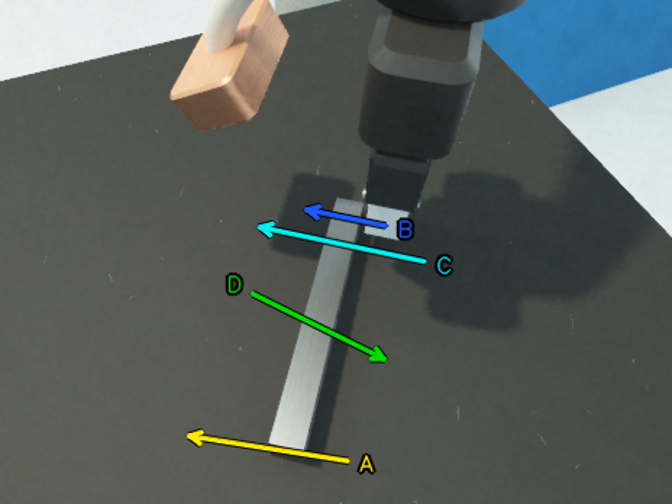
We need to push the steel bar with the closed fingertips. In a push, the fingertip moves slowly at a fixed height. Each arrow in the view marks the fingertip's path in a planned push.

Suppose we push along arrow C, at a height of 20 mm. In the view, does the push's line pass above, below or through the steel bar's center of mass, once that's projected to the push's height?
Above it

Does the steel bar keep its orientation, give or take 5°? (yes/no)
no
